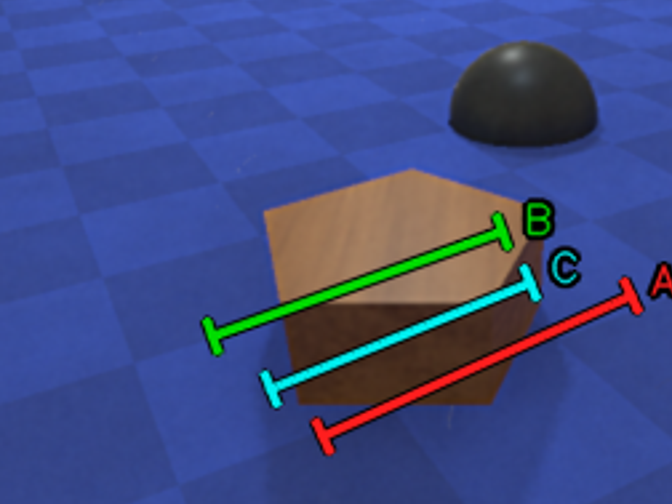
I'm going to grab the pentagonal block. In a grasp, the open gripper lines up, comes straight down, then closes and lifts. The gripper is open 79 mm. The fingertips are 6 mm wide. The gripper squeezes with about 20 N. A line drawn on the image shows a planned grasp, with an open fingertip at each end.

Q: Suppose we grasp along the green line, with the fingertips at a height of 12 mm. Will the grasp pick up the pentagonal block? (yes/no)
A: yes
